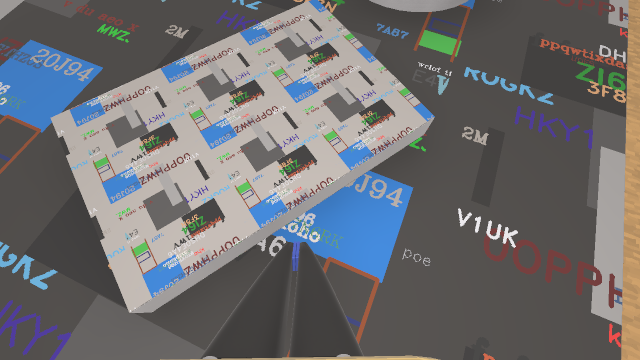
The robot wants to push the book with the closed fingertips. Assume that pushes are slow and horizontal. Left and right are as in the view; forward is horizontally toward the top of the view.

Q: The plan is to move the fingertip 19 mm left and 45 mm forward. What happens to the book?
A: It slides along with almost no turn.
